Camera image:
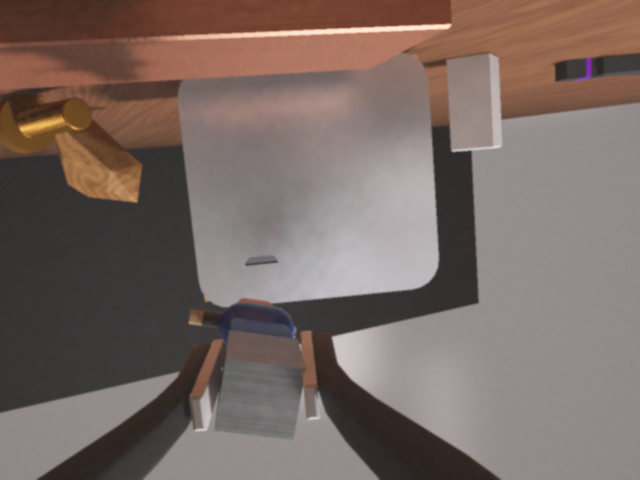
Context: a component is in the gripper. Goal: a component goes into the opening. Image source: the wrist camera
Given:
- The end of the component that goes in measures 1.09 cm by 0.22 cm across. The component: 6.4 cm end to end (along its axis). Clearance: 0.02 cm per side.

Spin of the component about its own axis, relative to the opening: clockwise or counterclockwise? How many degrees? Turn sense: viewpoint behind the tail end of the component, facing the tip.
15 degrees clockwise

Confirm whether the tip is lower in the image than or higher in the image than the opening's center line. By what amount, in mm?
2.6 mm lower

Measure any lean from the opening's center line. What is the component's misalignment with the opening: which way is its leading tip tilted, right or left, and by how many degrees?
Left, 3 degrees

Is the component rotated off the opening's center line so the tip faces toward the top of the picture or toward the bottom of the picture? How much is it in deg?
0 degrees

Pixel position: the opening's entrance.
(261, 260)

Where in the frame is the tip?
(255, 302)

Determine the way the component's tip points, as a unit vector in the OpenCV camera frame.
[-0.12, -0.14, 0.98]

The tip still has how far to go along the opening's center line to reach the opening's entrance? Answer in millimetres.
Unclear from nearly end-on: roughly 43 to 65 mm. A side view would settle it.

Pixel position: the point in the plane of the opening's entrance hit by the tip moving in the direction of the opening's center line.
(260, 267)

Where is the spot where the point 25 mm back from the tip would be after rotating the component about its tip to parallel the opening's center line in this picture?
(251, 330)

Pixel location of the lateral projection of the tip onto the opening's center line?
(256, 293)
